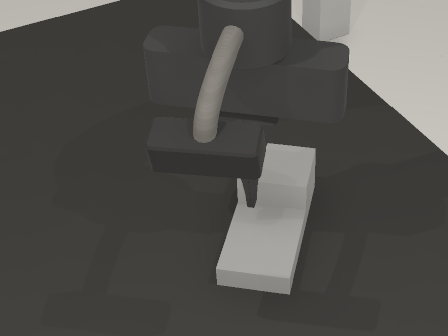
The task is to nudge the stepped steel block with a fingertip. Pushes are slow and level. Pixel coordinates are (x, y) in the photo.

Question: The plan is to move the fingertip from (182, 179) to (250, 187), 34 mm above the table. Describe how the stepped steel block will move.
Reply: It slides along with almost no turn.
